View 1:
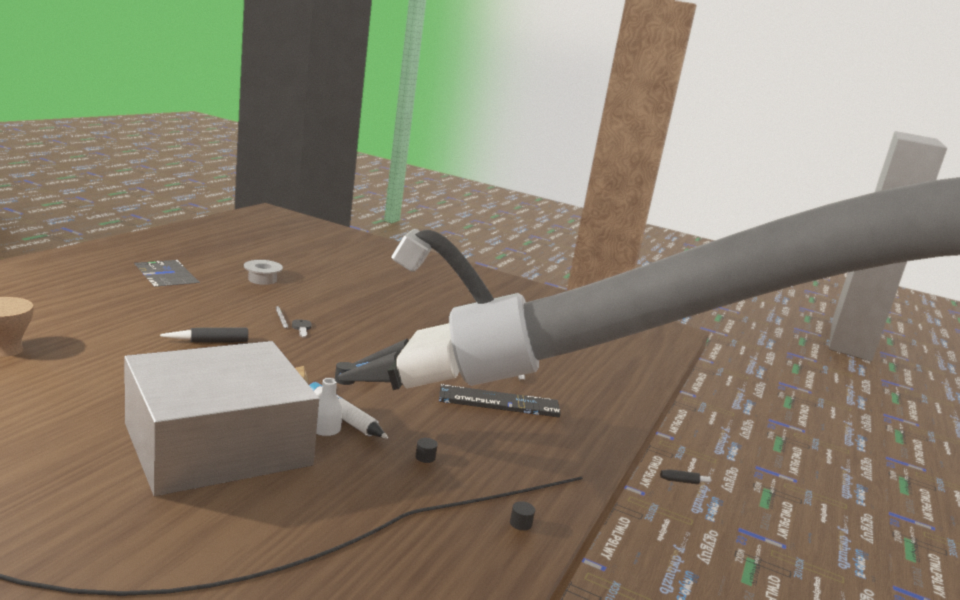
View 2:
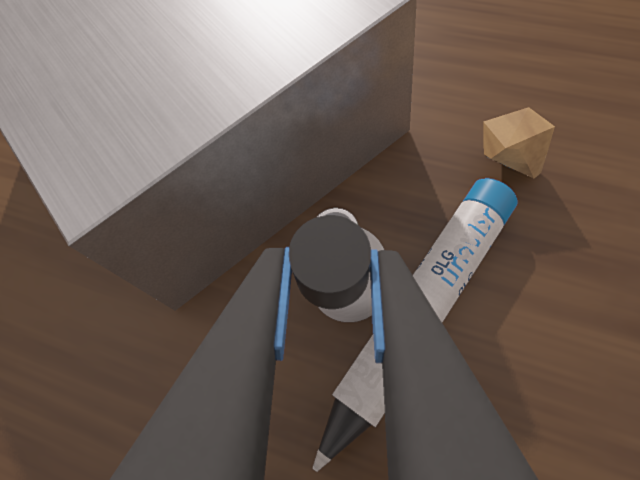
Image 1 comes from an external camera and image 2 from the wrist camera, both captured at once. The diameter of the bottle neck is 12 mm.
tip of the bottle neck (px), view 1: (329, 381)
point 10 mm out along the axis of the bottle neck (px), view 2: (329, 212)
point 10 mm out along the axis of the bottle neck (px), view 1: (330, 370)
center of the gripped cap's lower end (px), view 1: (344, 381)

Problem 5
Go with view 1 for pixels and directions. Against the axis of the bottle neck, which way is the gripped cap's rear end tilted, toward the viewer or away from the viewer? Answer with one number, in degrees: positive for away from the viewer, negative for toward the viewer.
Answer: 4

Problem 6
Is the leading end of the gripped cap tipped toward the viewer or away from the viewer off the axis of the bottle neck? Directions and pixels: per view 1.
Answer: toward
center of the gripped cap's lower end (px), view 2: (332, 273)
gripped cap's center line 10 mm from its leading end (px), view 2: (330, 259)
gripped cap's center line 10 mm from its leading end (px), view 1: (346, 370)
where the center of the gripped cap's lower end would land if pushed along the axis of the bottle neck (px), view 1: (344, 383)
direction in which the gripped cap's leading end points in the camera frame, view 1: [-0.16, 0.95, 0.27]

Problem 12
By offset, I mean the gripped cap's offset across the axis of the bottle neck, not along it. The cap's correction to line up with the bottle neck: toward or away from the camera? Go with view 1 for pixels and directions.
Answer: Away

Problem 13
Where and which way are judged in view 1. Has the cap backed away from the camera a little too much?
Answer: No

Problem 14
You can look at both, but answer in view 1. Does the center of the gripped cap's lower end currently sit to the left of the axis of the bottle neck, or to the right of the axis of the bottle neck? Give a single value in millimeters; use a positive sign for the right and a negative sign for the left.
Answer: 12.5

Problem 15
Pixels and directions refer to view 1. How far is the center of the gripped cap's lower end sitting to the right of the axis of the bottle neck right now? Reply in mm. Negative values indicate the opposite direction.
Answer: 12.5
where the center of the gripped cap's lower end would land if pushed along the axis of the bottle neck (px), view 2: (333, 277)
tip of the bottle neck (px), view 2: (334, 229)
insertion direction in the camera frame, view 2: [0.14, 0.38, 0.91]
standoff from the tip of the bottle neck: 2.7 mm
